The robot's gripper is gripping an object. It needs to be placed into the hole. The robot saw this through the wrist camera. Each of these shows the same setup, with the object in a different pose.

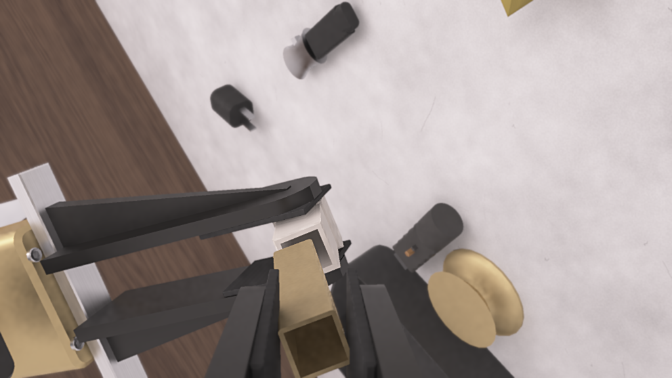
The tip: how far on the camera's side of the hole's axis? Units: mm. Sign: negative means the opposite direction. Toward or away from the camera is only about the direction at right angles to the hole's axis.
0.7
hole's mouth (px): [306, 254]
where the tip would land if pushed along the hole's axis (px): [299, 251]
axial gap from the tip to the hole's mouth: 10.4 mm

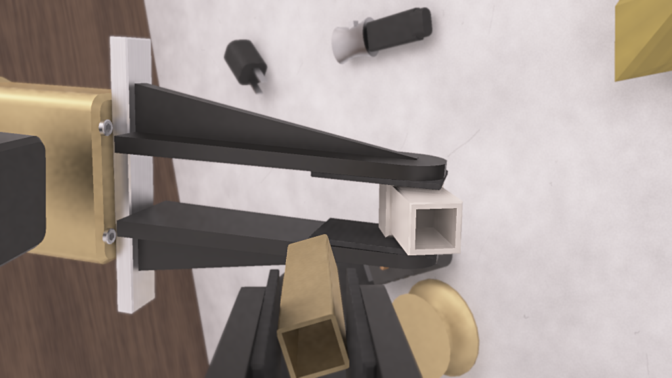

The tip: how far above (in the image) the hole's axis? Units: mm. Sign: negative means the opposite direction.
-5.8
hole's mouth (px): [435, 228]
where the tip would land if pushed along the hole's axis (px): [312, 255]
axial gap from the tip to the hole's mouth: 1.9 mm

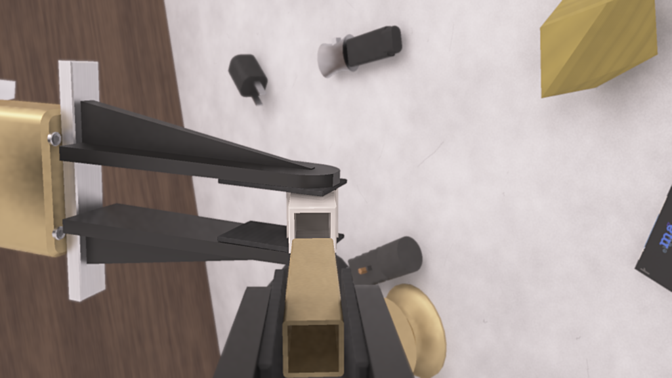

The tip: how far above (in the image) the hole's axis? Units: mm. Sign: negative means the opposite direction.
0.0
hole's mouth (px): [312, 230]
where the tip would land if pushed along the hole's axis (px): [312, 230]

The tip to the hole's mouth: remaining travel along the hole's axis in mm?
Unclear from nearly end-on: roughly 21 to 40 mm. A side view would help.

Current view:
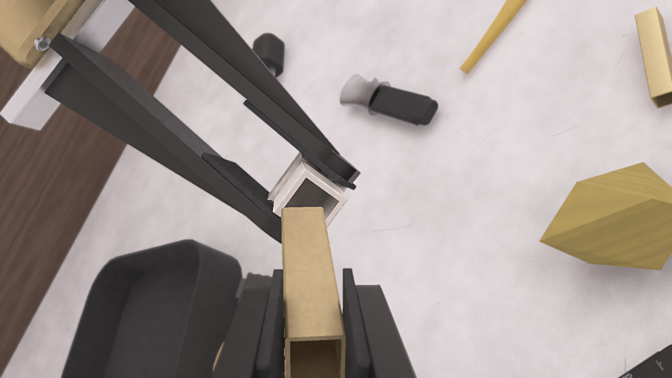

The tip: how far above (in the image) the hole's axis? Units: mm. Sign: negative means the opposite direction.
-3.4
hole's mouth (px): [310, 205]
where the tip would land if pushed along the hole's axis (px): [301, 219]

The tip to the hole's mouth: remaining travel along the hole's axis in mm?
Unclear from nearly end-on: roughly 5 to 21 mm. A side view would help.

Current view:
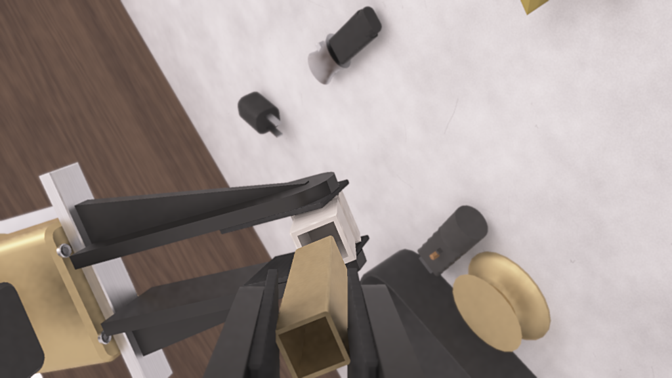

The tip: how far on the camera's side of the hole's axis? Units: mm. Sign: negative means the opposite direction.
0.1
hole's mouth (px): [322, 246]
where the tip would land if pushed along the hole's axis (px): [322, 246]
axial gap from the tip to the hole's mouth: 13.3 mm

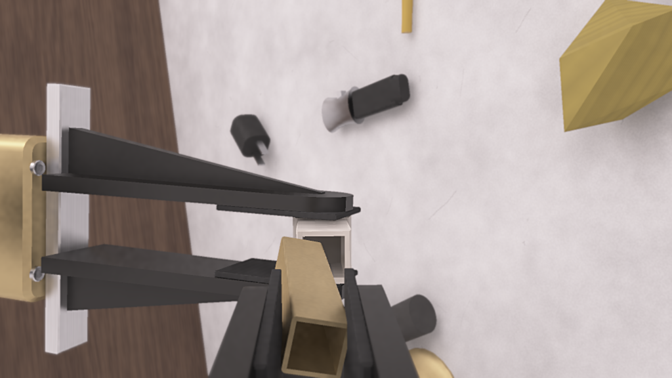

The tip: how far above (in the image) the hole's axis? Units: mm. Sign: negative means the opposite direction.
0.2
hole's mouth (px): [323, 257]
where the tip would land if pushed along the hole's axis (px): [298, 256]

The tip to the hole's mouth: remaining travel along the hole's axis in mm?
Unclear from nearly end-on: roughly 0 to 15 mm. A side view would help.

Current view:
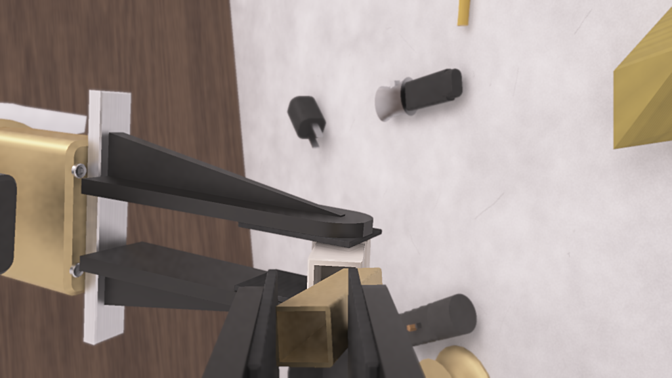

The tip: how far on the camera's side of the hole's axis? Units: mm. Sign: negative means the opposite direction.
2.1
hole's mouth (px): [334, 286]
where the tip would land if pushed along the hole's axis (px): [362, 284]
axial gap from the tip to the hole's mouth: 3.7 mm

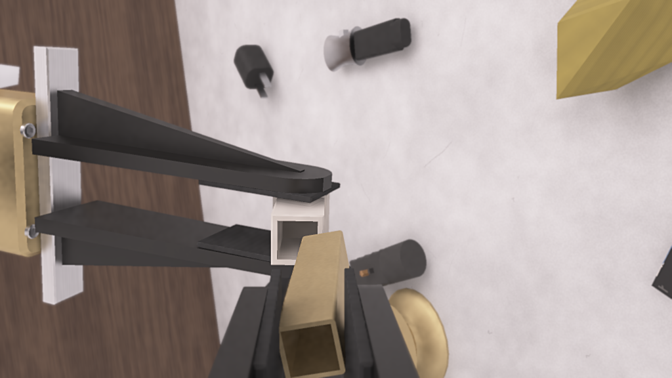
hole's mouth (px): [297, 240]
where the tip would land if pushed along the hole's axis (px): [325, 240]
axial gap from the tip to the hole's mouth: 10.2 mm
